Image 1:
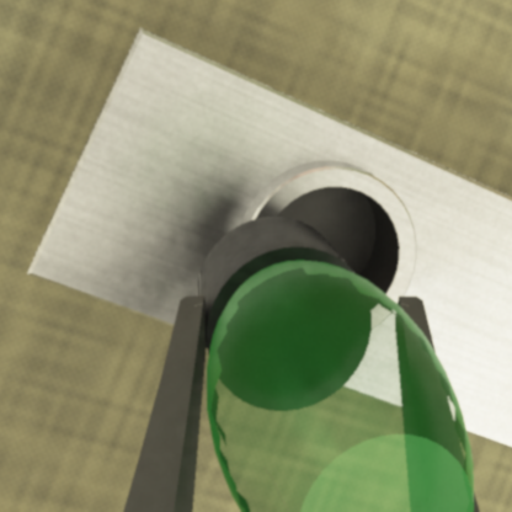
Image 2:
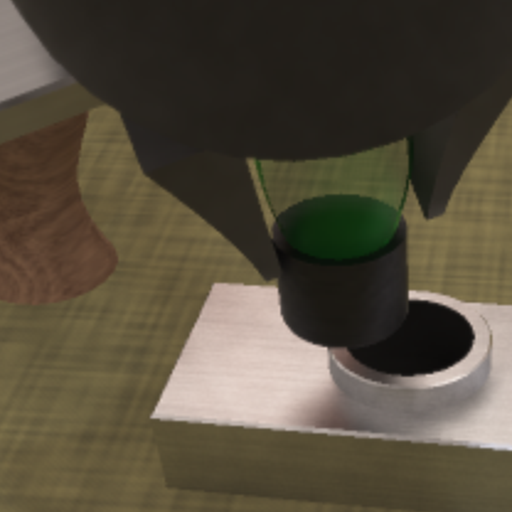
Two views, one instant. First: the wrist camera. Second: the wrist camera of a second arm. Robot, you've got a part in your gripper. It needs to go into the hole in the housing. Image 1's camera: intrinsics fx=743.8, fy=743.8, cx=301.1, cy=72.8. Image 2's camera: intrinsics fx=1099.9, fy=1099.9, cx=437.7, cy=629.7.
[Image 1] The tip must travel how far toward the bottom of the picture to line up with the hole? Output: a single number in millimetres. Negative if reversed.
-1.1
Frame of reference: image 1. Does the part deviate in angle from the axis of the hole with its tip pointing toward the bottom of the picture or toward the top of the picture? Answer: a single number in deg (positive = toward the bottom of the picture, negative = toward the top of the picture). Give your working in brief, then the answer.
Tip at (269, 286)
50 mm back along its center line: (369, 486)
If it were straight, that would be at (369, 482)
The difference has a component of 4.1 px toward the bottom of the picture
At about 10.73 px/mm, that's 4.1 / 10.73 = 0.4 mm
Its back end leans asin(0.4 / 50) = 0° that way
Answer: 0
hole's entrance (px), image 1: (331, 257)
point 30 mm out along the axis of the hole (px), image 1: (391, 329)
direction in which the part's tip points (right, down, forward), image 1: [-0.22, -0.08, 0.97]
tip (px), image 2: (345, 312)
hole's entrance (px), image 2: (409, 336)
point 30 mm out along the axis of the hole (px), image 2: (406, 182)
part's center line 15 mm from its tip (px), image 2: (339, 235)
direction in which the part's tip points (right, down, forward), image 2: [-0.01, 0.64, 0.77]
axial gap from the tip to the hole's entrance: 8.2 mm
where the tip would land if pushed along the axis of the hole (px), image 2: (348, 351)
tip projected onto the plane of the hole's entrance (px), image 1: (260, 268)
